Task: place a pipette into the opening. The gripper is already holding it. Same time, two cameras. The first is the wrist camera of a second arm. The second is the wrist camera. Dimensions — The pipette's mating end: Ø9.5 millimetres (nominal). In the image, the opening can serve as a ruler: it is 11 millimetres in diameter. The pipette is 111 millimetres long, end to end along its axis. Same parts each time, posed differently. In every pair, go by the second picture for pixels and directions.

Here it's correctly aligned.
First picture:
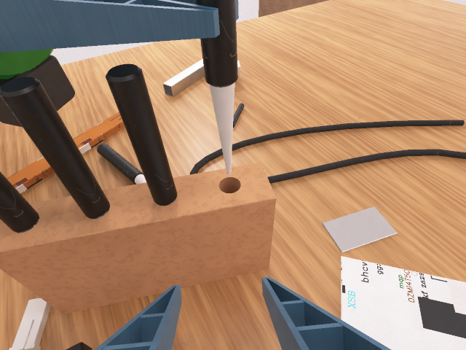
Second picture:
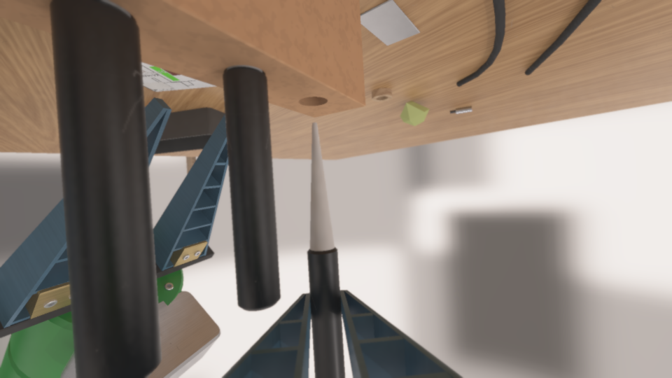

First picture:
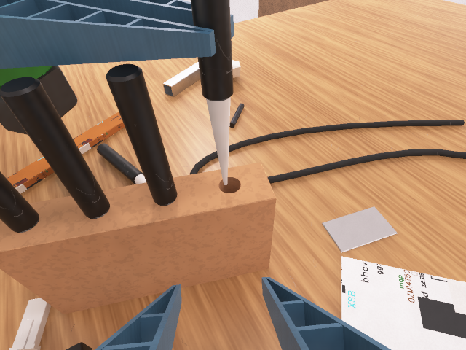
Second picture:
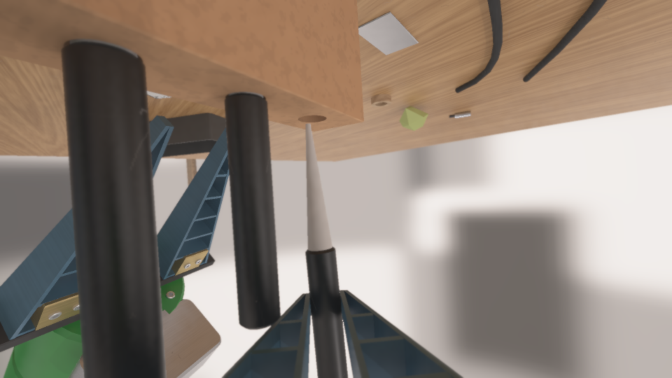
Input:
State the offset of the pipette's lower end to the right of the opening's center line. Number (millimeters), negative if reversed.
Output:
-2
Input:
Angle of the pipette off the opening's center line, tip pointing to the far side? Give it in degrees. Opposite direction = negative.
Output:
1
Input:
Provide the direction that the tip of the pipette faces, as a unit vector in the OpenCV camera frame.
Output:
[-0.10, -1.00, 0.00]
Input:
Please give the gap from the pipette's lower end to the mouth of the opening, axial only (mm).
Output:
2 mm

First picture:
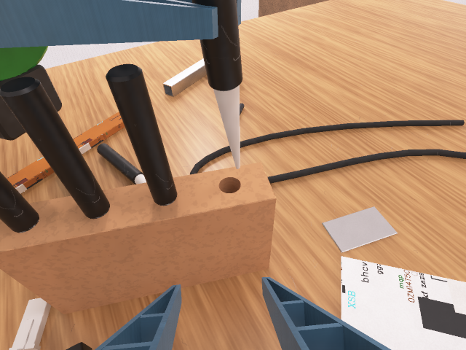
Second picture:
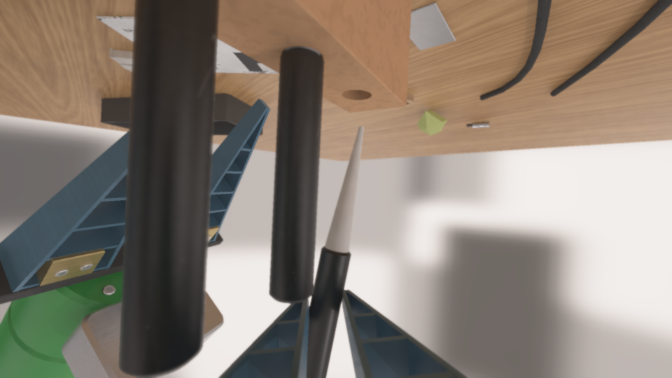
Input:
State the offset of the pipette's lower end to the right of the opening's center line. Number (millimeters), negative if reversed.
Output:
2
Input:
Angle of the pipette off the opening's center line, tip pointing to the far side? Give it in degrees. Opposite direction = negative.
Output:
1
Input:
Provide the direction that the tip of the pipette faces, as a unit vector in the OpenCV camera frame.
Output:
[0.20, -0.98, 0.00]
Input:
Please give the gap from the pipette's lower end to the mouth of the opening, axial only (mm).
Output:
11 mm
